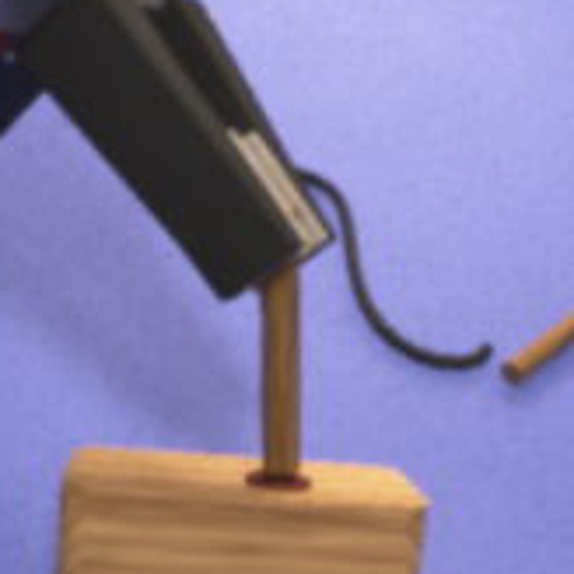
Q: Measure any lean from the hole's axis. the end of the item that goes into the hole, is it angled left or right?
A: right
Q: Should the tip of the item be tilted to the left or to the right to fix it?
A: The tip should be tilted to the left.
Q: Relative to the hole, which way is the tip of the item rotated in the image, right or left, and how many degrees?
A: Right, 5 degrees
